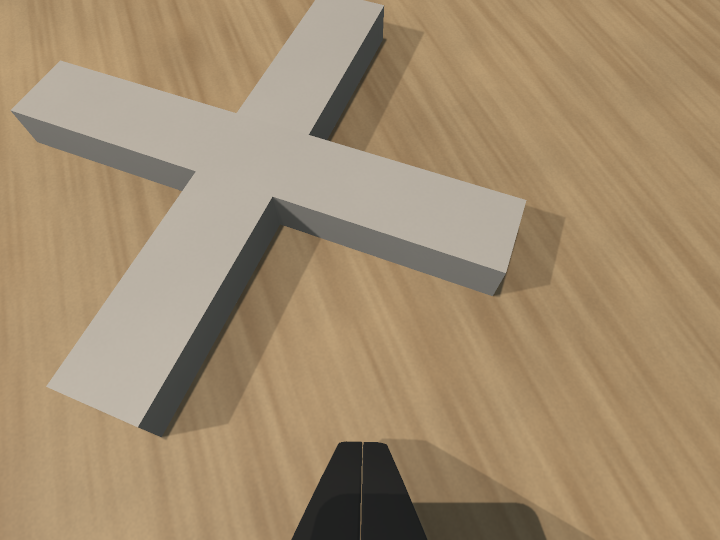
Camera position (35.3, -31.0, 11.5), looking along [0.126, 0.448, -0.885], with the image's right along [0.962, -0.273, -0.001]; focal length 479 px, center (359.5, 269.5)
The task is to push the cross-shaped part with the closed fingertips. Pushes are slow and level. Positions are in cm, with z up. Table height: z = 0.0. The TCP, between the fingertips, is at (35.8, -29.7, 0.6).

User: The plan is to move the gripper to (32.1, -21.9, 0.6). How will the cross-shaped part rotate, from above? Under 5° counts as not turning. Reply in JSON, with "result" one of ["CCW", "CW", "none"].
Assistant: {"result": "CW"}

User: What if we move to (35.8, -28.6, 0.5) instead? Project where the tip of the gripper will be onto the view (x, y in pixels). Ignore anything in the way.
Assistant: (349, 400)
